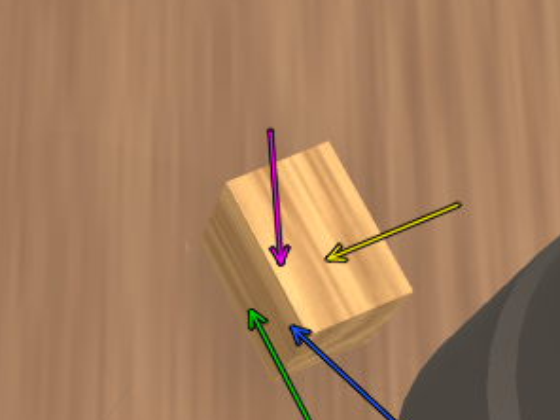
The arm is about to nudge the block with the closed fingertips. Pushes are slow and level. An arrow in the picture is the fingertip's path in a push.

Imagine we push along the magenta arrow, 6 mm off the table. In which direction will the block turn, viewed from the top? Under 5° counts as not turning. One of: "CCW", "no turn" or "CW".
no turn
